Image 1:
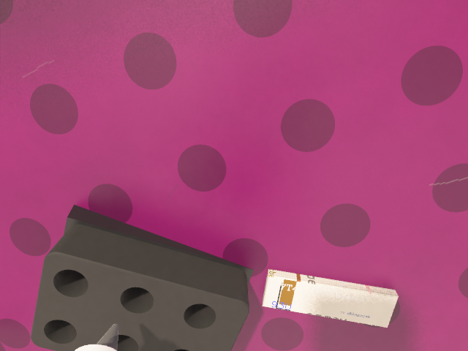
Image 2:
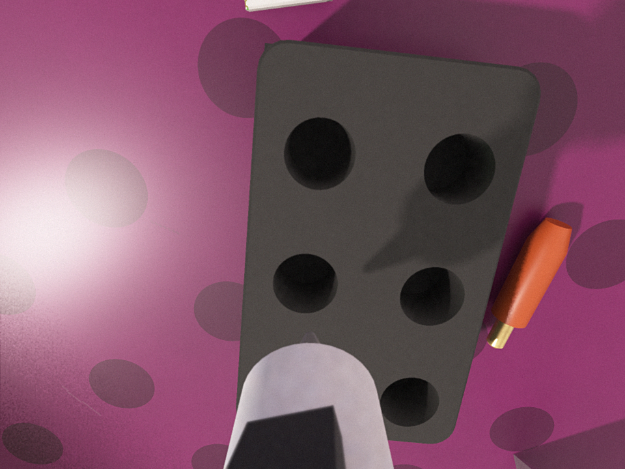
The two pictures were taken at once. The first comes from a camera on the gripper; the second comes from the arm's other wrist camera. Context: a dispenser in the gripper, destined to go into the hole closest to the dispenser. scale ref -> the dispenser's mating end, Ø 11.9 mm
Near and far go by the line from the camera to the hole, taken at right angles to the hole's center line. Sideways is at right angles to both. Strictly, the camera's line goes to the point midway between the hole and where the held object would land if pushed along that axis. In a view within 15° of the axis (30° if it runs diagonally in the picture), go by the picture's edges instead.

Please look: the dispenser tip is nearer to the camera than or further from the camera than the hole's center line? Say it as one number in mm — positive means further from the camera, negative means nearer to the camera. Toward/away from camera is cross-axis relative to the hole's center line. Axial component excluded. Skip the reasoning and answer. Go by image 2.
5
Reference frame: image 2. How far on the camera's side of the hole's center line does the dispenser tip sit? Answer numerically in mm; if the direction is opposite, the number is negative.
-5
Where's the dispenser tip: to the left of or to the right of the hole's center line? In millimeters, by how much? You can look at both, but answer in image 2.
right, 1 mm
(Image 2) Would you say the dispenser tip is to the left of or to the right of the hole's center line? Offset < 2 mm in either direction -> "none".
none
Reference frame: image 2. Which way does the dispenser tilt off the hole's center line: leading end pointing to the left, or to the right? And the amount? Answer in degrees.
left, 0.3°
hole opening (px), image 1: [137, 300]
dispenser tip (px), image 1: [115, 325]
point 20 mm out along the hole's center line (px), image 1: [124, 336]
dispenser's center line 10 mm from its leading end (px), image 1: [107, 346]
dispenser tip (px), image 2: [310, 336]
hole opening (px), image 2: [305, 284]
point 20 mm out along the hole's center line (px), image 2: [302, 329]
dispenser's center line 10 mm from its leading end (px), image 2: [309, 368]
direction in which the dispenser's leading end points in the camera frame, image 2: [0.00, -0.32, 0.95]
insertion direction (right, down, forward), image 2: [0.01, -0.30, 0.95]
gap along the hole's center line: 14 mm
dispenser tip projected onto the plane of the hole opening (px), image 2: [310, 303]
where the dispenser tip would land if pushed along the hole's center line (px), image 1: [125, 300]
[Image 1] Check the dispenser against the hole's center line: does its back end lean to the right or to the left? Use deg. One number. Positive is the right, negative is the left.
-1.0
